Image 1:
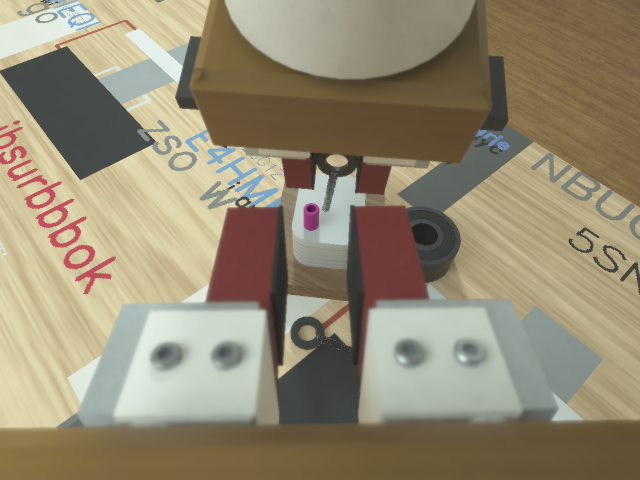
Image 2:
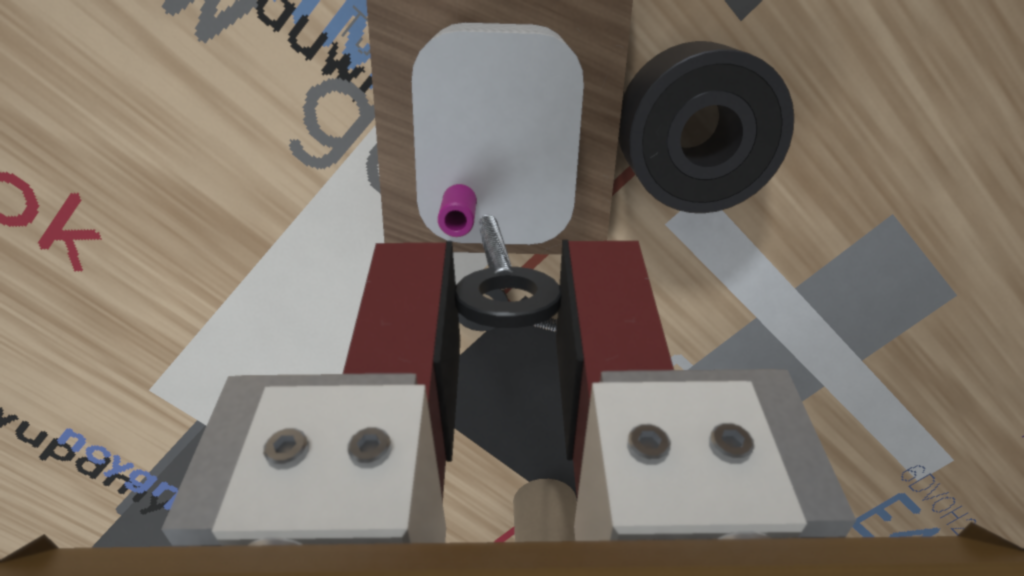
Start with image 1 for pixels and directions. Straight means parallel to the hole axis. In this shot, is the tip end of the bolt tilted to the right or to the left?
It's tilted to the left.
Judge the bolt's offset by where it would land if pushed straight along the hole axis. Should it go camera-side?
No.
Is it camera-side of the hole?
Yes.
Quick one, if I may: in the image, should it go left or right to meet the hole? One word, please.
left
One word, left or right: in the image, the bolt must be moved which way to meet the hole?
left
